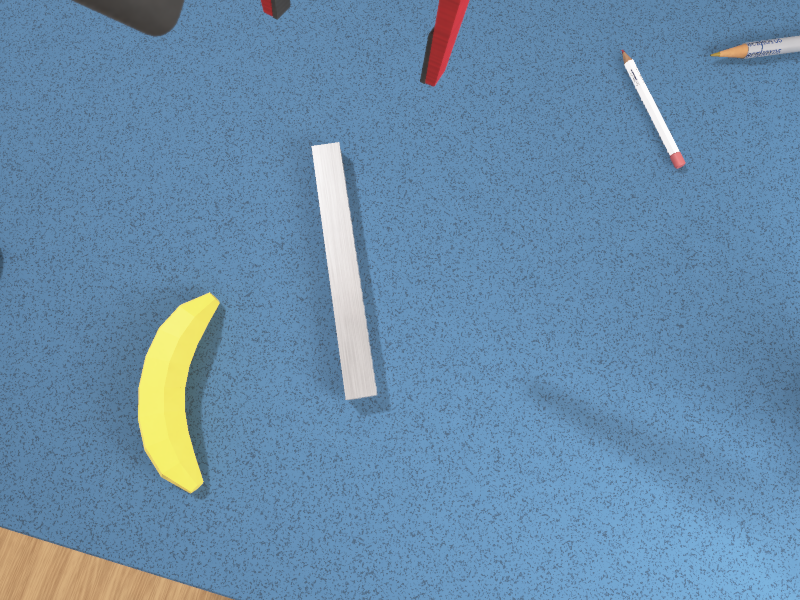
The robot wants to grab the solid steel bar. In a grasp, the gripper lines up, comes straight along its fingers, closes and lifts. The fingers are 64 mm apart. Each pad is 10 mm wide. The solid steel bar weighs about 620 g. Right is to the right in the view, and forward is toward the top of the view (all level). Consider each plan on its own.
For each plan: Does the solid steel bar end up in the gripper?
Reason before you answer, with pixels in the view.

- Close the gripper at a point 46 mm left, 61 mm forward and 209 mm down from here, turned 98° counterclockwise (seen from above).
Open fingertips: (310, 193) and (335, 126)
Their height above the table: 5 mm
Way in: clear.
The fingers overlap it by 13 mm from their tips.
They meet a corner or a slope.
That's too steep for friction to hold.
Answer: No.

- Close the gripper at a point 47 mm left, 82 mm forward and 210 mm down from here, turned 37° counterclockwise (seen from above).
Open fingertips: (284, 143) and (359, 130)
Their height above the table: 5 mm
Way in: clear.
Between the pads: nothing. They close 10 mm to the side of it.
Answer: No.
